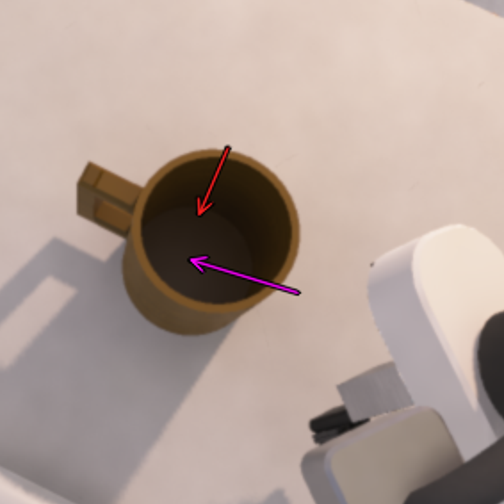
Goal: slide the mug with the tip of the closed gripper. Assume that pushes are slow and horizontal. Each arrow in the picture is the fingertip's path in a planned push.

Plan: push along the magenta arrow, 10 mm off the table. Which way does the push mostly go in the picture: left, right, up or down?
left

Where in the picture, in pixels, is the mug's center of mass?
[187, 247]

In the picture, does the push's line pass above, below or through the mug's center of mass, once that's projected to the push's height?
Through it

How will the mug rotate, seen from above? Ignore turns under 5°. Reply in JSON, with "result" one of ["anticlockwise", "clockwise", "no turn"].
{"result": "no turn"}
